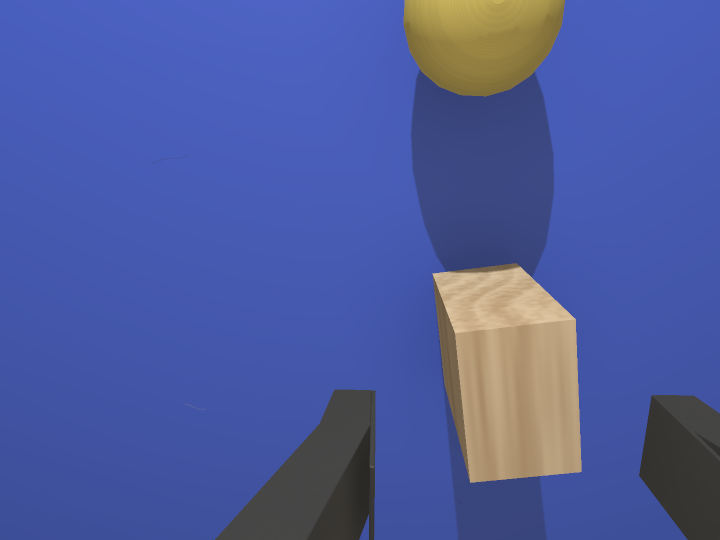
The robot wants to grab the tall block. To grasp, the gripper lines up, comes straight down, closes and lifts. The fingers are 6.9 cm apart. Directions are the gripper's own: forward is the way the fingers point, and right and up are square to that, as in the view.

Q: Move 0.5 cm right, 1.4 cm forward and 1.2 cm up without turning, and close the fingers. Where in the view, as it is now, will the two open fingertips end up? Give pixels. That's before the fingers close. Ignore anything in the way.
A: (395, 365) and (646, 369)

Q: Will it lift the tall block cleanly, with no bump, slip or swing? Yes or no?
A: Yes

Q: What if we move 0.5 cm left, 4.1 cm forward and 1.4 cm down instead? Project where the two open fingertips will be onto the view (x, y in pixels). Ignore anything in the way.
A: (362, 399) and (565, 403)

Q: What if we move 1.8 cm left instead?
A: (306, 429) and (573, 434)

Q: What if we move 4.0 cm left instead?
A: (224, 427) and (487, 432)

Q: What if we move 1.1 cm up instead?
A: (376, 393) and (651, 398)
